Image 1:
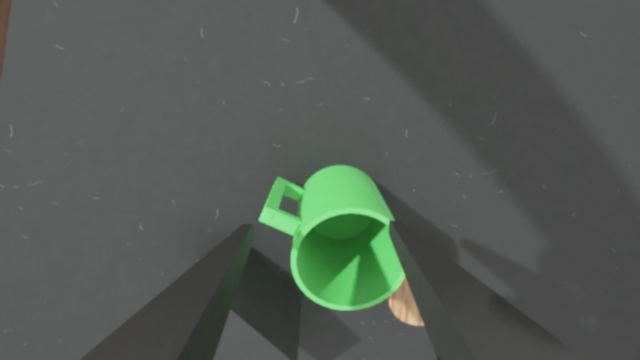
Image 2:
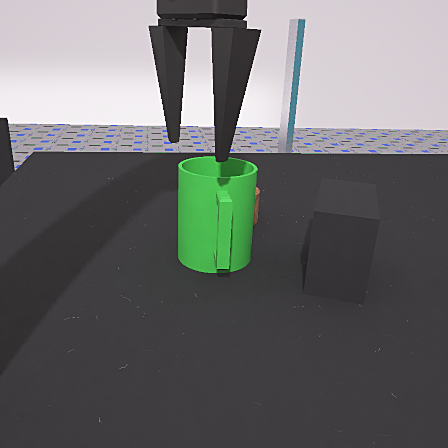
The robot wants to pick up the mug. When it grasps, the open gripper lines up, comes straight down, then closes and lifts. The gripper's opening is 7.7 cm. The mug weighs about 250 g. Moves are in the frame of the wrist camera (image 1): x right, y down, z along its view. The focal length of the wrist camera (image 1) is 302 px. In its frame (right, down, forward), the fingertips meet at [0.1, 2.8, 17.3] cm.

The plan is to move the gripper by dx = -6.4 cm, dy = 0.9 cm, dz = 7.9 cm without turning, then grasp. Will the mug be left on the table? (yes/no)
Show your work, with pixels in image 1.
Open fingertips: [198, 225] and [290, 223]
Their height above the table: 5.4 cm
Way in: a finger hits the mug at [291, 256].
Answer: yes

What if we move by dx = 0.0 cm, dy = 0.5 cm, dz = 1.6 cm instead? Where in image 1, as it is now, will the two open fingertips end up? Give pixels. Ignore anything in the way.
[259, 233] and [382, 230]

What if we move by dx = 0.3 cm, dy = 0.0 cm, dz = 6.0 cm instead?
[274, 216] and [374, 214]

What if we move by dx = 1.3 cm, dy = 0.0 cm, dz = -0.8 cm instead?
[274, 232] and [415, 228]

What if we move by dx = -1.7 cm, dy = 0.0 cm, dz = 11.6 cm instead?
[263, 209] and [343, 207]

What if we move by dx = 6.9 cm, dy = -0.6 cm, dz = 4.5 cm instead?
[362, 211] and [469, 209]

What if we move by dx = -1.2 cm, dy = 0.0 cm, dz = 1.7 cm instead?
[240, 225] and [362, 222]

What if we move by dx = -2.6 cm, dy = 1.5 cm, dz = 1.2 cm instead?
[216, 250] and [341, 247]

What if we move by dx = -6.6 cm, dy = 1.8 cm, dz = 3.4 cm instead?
[168, 247] and [281, 244]
